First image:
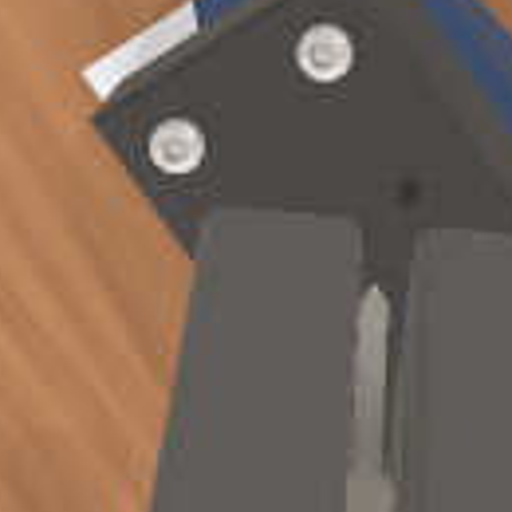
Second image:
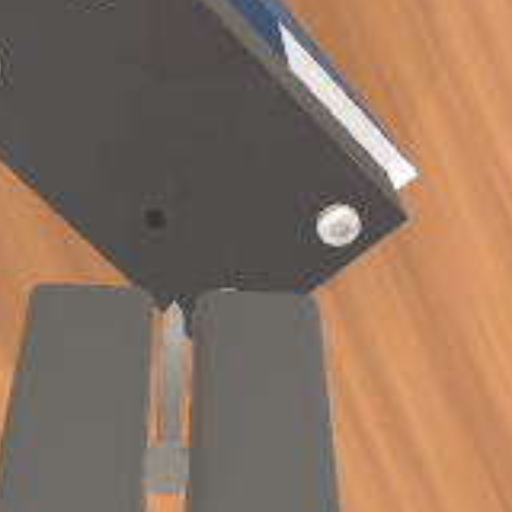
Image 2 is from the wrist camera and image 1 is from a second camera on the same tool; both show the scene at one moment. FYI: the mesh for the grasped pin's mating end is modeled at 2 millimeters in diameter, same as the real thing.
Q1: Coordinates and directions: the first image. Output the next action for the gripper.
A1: Tilt the grasped pin's rear end 10° left and 3° towards the camera, pivoting on its tip. Move the grasped pin 0.7 mm towards the camera. Then guide it straight in.

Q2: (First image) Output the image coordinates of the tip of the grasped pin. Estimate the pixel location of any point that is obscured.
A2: (374,285)

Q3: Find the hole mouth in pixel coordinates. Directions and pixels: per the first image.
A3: (407,194)

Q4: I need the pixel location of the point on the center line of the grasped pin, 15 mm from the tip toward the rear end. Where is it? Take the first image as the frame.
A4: (369,402)

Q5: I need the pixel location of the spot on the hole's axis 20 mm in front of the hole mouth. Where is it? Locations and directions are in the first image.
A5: (365,303)

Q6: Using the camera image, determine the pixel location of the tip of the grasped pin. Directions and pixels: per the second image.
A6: (174,302)

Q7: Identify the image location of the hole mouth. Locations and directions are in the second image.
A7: (155,219)

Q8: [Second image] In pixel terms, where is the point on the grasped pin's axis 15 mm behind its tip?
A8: (170,391)

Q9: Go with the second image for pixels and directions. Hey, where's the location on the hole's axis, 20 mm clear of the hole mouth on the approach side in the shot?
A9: (180,338)

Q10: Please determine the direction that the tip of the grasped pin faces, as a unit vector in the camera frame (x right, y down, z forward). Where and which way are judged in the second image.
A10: [0.00, -0.33, 0.94]

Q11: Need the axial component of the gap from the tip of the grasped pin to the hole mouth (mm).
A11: 15.4

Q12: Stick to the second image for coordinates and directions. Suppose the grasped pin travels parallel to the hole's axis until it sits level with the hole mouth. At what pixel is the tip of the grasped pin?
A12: (155,213)

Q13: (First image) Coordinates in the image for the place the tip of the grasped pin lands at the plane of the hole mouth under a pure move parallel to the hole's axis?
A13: (406,203)

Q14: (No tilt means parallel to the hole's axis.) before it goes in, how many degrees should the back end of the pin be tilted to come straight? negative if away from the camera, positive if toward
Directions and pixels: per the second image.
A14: -7°

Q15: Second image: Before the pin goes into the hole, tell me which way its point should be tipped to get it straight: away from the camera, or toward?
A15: Toward
